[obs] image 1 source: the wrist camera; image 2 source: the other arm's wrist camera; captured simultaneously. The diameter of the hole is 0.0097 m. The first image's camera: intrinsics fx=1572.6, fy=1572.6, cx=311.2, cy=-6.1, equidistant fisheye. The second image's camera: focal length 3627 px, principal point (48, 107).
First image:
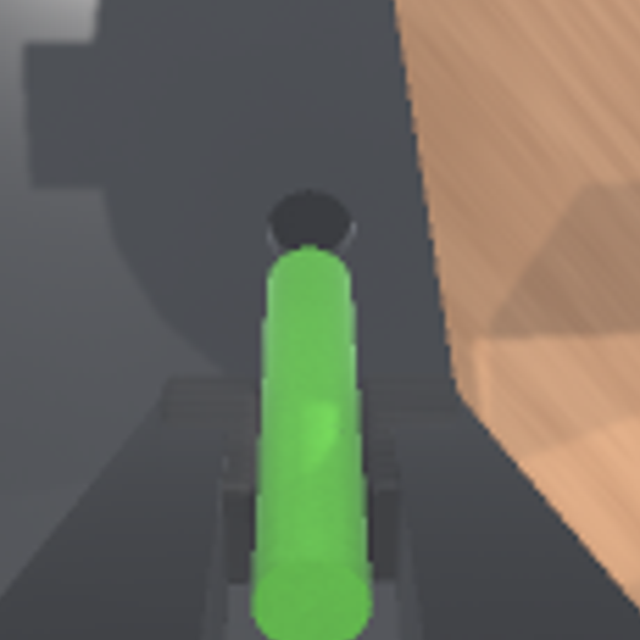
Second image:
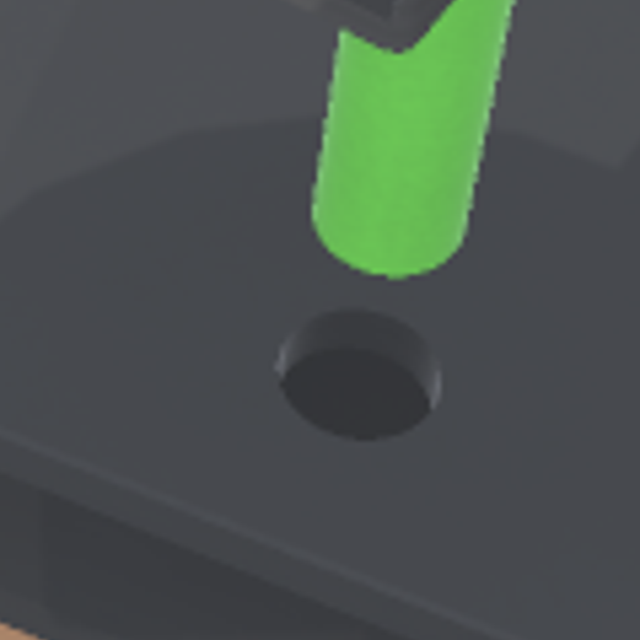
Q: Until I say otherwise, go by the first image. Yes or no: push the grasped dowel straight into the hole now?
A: Yes. It's lined up and straight, so push it straight in.
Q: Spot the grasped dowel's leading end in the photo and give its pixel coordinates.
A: (309, 286)
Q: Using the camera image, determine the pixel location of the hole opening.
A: (309, 230)
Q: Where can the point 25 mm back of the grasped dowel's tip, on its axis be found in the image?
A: (310, 405)
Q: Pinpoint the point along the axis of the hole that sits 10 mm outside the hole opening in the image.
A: (310, 267)
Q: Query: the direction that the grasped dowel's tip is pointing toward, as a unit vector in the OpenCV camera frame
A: [0.00, -0.25, 0.97]
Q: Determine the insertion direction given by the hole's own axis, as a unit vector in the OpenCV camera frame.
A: [-0.01, -0.25, 0.97]
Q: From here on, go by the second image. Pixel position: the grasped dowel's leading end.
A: (388, 215)
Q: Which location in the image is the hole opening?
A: (359, 373)
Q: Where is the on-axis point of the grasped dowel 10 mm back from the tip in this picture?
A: (410, 99)
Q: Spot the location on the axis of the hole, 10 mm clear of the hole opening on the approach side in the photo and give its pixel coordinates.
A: (378, 269)
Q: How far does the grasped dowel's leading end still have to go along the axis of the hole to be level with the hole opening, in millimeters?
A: 14.7 mm
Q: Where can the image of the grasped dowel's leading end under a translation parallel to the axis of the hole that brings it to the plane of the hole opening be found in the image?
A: (360, 372)
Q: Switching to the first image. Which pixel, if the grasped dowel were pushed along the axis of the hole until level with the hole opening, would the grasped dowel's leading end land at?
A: (308, 230)
